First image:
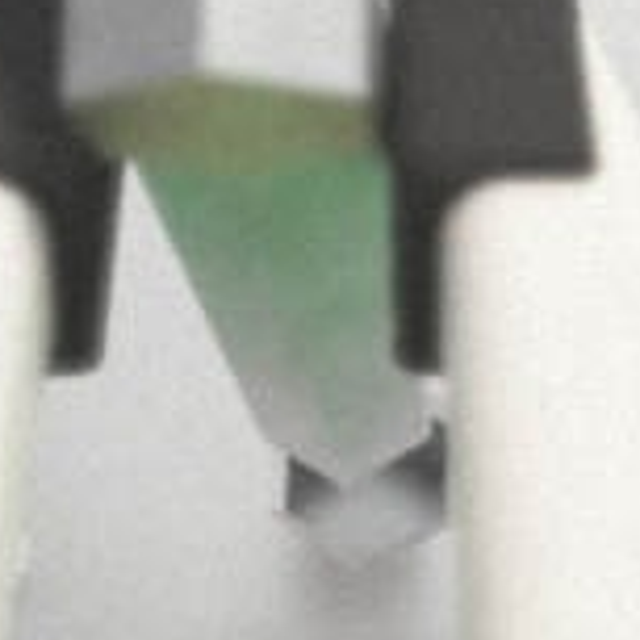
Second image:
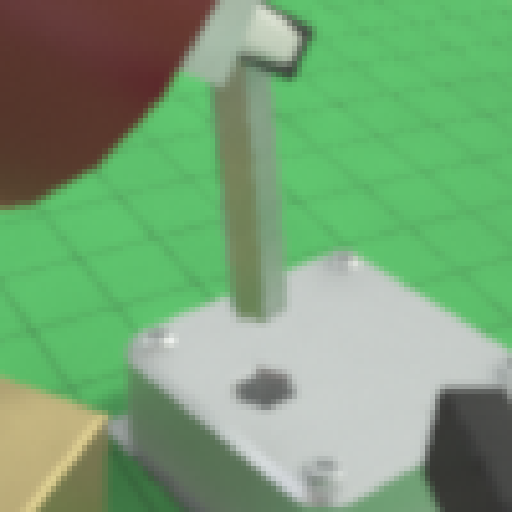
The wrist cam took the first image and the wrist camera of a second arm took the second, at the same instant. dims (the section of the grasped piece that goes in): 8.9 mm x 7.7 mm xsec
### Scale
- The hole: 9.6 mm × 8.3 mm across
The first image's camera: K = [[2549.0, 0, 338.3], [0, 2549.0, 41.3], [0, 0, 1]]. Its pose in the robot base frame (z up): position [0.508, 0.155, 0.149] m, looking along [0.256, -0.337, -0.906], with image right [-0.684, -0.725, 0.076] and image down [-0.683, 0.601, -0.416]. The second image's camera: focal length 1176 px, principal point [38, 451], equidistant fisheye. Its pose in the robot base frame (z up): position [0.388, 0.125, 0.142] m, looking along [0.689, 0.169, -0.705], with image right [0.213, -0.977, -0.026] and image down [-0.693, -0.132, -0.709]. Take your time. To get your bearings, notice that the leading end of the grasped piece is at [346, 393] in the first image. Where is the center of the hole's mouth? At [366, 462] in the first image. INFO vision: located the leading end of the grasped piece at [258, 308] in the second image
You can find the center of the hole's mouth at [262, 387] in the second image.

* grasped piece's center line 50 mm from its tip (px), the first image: [237, 11]
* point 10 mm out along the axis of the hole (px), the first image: [362, 405]
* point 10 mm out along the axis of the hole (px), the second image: [264, 333]
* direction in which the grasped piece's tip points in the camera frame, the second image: [0.17, 0.75, 0.64]
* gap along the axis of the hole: 14.5 mm
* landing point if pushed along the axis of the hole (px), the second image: [255, 387]
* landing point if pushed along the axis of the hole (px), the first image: [353, 477]
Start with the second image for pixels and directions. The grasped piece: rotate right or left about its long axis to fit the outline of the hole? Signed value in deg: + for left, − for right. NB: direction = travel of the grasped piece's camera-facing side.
3
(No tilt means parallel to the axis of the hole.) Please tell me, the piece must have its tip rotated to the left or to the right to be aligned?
To the left.
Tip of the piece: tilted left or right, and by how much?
Right by 5°
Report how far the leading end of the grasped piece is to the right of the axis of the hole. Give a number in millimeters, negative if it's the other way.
-1.0
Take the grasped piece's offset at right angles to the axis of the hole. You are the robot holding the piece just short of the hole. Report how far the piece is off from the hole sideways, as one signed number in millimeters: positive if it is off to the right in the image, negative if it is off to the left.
-1.0 mm
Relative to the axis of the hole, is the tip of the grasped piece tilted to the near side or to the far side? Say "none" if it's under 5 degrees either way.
none
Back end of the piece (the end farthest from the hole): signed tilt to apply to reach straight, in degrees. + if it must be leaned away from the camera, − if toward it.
2°
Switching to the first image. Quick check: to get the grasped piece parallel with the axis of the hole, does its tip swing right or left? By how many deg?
left, 2 degrees
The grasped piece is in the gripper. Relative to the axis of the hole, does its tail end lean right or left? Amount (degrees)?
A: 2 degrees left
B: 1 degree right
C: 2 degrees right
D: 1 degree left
A
